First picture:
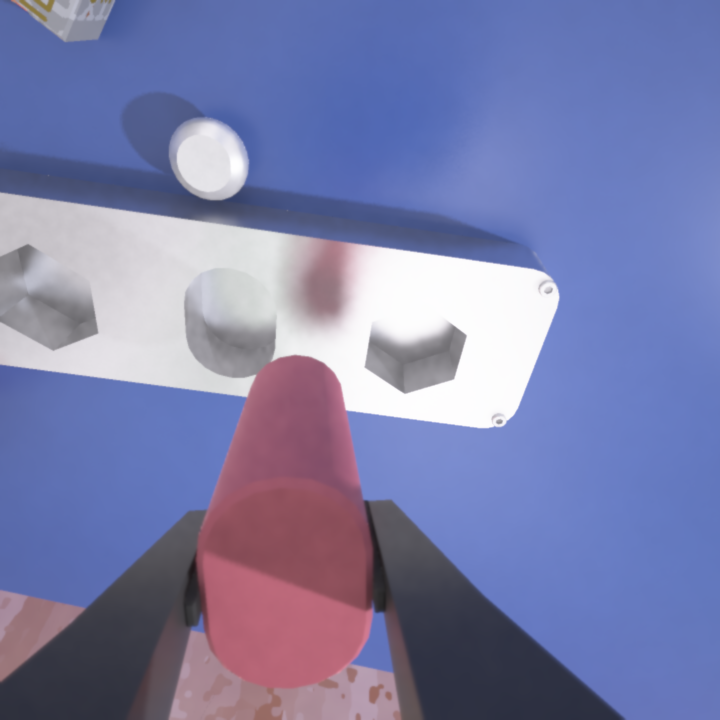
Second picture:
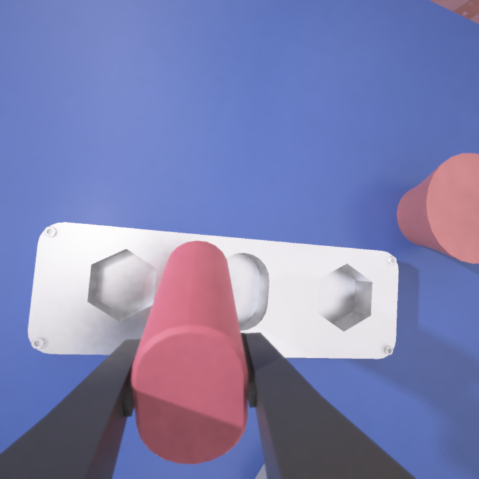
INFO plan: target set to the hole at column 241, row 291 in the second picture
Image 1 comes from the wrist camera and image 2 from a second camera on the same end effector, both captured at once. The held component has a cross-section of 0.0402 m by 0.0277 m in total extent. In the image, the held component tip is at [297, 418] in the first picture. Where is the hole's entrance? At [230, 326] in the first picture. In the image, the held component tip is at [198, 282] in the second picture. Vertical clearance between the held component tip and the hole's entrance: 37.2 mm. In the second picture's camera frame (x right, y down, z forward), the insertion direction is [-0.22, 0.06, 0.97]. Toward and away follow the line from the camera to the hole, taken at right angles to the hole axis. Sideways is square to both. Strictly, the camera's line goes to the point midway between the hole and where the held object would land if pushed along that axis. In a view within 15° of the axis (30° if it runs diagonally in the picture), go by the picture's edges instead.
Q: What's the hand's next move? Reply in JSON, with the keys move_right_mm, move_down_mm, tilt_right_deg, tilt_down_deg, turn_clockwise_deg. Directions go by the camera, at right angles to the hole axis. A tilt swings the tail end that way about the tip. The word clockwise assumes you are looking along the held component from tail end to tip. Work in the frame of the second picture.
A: {"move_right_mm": 28.8, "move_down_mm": 7.9, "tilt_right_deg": 7, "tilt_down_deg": -19, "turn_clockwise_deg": 8}
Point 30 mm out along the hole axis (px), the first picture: [205, 376]
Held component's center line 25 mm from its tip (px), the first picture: [295, 455]
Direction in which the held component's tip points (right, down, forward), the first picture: [-0.09, -0.26, 0.96]
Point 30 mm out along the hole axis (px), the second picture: [255, 297]
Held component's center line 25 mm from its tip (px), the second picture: [196, 307]
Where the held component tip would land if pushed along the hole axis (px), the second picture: [191, 278]
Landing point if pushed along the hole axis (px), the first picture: [312, 351]
